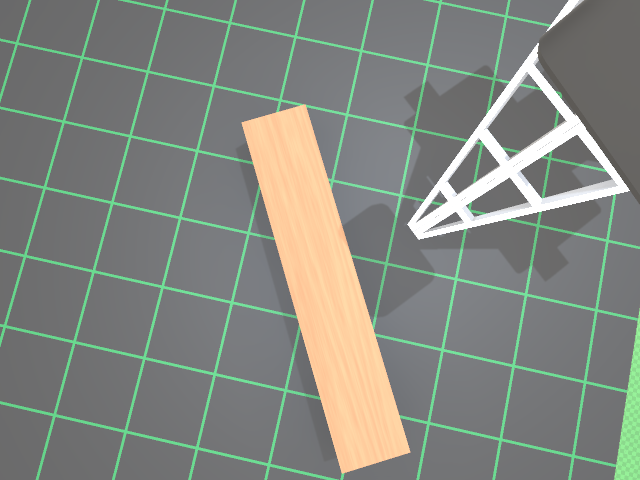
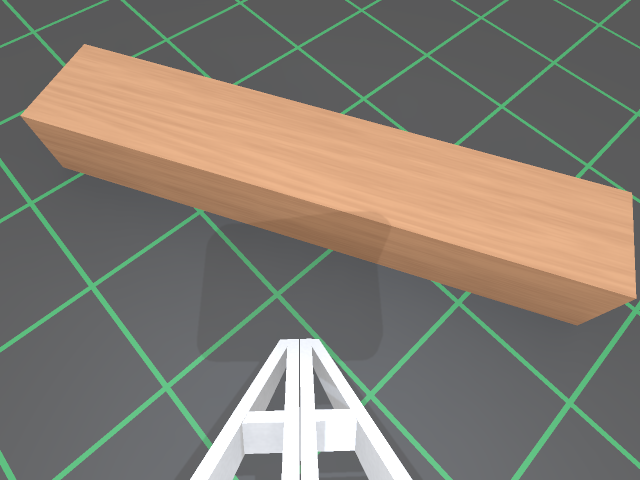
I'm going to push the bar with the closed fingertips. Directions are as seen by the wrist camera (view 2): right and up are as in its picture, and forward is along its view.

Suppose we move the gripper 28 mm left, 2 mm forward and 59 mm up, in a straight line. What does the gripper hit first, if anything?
Nothing

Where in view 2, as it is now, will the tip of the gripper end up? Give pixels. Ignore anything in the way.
(179, 91)

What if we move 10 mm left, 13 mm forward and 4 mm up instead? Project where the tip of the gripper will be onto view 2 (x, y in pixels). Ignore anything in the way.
(262, 317)

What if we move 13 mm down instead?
(299, 403)

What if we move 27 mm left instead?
(181, 347)

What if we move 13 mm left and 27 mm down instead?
(243, 465)

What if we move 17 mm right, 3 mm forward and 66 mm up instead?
(372, 64)
